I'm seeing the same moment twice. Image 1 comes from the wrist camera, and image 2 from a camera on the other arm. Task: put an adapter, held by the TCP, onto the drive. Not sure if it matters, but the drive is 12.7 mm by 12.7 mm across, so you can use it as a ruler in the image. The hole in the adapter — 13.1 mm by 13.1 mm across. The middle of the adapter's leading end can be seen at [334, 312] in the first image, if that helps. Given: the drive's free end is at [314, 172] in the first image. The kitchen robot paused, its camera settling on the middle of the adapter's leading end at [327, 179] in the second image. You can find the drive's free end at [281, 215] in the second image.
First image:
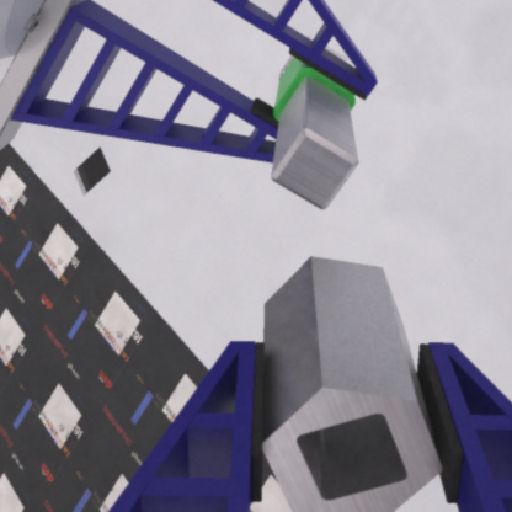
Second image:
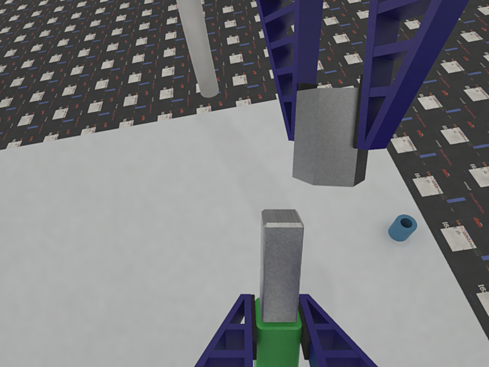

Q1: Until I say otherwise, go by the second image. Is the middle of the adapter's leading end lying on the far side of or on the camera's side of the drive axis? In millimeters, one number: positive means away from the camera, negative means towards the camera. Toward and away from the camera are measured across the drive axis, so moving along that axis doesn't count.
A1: +21
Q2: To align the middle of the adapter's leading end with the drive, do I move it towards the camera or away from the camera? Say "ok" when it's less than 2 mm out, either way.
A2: Towards
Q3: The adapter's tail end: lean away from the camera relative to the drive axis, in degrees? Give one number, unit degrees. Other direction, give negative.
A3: +4
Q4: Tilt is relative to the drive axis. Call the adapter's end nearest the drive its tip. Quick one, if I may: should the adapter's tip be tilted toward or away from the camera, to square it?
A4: Away
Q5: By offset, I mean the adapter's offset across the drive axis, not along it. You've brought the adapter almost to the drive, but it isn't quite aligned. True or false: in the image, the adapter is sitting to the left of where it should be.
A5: False
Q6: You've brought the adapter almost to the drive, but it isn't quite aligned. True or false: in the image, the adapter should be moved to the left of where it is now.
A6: True
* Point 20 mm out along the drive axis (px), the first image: [314, 222]
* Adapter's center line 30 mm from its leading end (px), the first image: [351, 448]
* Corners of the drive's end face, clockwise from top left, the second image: [264, 209], [295, 209], [301, 222], [266, 222]
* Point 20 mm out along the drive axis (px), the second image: [284, 155]
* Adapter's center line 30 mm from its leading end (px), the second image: [335, 96]
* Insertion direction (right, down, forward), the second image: [0.00, 0.95, 0.31]
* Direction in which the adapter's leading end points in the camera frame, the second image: [-0.01, 0.97, 0.24]
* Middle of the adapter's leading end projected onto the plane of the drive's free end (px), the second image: [326, 197]
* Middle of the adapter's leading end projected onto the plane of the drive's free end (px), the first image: [333, 290]
